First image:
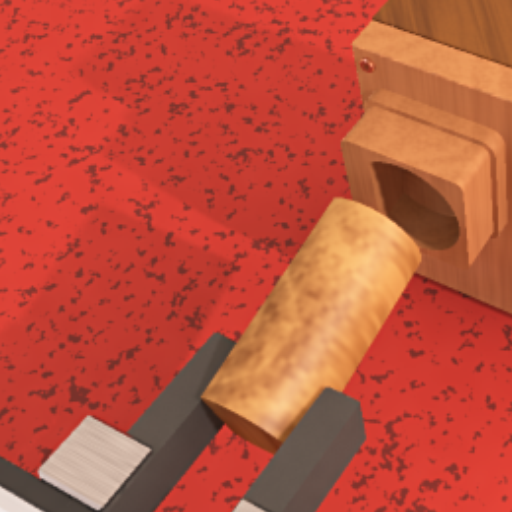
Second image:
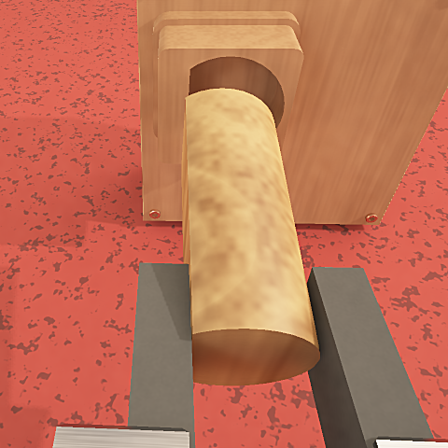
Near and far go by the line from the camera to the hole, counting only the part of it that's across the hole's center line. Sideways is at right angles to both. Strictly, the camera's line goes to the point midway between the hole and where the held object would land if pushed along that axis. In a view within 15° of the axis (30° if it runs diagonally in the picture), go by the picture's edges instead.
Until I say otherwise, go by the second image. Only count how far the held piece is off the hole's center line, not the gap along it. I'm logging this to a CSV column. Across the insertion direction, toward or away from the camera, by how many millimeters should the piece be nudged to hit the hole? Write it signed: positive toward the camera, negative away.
-2
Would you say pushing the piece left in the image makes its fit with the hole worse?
Yes
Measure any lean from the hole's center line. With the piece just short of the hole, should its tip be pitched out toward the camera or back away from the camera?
Back away from the camera
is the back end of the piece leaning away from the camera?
yes
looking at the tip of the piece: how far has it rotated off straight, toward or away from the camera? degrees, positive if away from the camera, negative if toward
-8°
